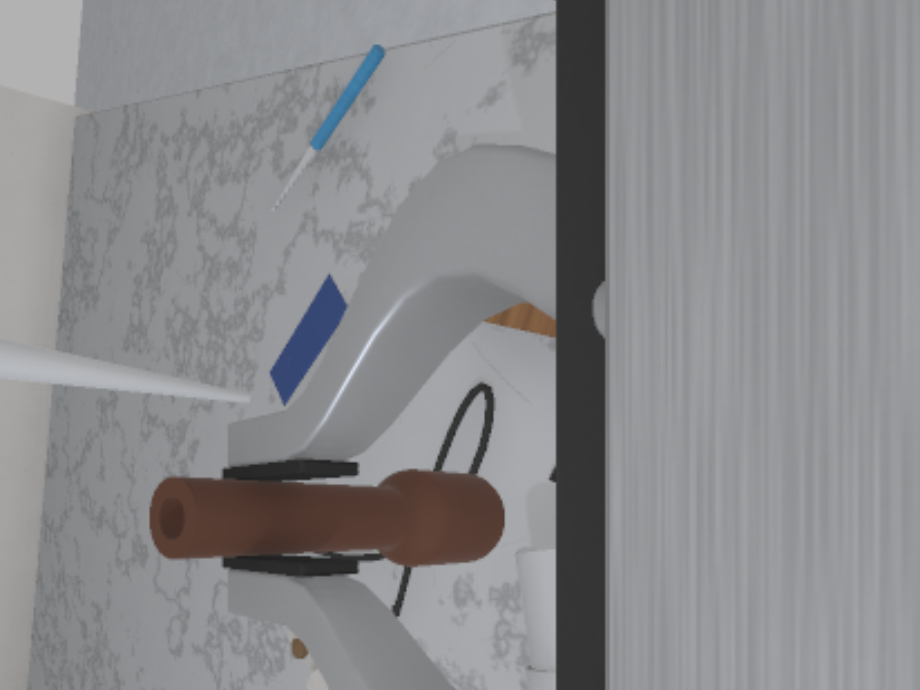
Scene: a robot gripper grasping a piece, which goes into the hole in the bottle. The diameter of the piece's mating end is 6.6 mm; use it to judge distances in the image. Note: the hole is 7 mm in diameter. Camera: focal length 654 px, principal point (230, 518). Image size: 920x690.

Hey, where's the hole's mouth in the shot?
(171, 518)

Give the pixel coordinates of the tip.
(248, 398)

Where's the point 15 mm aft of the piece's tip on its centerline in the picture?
(143, 381)

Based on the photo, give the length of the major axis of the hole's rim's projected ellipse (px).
44

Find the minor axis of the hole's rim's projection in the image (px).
25

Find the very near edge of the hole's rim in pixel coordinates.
(184, 520)

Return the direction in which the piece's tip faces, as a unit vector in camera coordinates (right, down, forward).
[0.90, 0.06, 0.44]

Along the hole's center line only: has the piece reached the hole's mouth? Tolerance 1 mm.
yes

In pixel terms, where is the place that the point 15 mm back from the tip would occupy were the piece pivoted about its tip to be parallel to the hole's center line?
(155, 384)

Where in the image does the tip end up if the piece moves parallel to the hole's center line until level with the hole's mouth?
(249, 398)

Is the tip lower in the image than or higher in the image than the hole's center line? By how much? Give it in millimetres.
18.3 mm higher

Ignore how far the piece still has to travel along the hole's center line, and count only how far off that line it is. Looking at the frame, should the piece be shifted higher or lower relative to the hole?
Lower

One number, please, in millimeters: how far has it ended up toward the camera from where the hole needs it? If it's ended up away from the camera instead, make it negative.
+17.0 mm

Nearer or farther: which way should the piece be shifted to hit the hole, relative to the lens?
Farther

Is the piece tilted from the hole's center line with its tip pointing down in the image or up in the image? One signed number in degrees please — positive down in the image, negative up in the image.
2

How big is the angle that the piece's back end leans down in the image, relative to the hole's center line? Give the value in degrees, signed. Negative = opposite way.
-2

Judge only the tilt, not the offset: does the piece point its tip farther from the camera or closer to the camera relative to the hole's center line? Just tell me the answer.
closer
